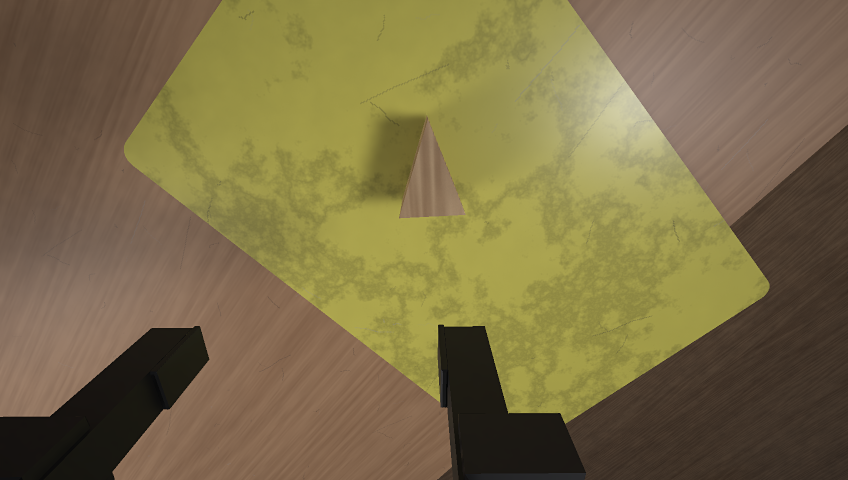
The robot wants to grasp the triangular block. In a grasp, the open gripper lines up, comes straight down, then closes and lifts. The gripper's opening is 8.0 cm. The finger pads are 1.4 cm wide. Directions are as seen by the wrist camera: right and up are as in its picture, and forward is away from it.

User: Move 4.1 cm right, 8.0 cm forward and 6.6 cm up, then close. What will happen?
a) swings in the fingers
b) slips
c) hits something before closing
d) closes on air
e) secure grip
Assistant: e

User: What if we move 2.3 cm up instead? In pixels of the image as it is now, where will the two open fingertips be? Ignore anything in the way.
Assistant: [205, 276] and [437, 274]

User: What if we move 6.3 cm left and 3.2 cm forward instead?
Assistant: [105, 321] and [289, 320]

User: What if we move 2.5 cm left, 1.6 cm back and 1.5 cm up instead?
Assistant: [88, 307] and [355, 306]
